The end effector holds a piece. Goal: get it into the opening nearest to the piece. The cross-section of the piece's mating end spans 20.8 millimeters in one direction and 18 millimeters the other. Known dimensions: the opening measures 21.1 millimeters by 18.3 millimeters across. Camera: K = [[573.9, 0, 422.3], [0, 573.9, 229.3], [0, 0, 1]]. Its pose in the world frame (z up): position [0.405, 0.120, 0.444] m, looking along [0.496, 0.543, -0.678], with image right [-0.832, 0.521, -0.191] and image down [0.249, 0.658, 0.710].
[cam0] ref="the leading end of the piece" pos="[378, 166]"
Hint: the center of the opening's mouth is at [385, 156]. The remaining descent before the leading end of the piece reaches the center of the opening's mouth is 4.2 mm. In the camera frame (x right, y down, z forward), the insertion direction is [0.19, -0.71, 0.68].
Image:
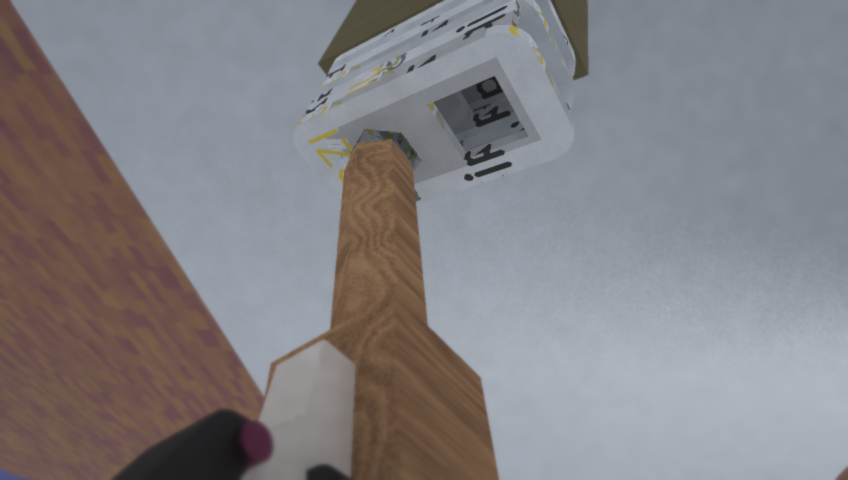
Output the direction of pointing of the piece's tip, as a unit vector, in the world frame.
[0.30, 0.01, -0.95]
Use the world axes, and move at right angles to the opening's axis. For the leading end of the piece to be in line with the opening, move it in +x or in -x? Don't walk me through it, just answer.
-x
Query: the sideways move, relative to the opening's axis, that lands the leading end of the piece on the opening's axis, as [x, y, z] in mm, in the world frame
[-1.5, 0.1, 0.0]
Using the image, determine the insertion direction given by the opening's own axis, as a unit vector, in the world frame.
[0.00, 0.00, -1.00]
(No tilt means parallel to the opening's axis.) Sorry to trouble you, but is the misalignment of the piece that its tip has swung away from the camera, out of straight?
Yes
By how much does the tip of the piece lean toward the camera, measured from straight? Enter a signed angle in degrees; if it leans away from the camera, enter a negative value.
-14°
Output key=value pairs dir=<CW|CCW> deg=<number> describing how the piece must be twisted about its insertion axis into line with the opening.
dir=CW deg=3
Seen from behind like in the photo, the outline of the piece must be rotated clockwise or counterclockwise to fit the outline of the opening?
clockwise
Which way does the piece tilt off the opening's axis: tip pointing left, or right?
Left
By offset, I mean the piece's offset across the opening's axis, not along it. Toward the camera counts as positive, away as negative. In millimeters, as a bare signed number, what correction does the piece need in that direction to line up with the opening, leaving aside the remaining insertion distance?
1.1
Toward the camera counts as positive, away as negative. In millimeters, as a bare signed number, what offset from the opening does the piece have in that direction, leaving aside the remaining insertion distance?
-1.1
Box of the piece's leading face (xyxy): [347, 140, 408, 191]
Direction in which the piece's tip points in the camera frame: [-0.06, -0.59, 0.80]
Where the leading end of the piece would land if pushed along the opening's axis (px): [381, 157]
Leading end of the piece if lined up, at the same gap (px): [382, 165]
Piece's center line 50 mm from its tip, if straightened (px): [328, 296]
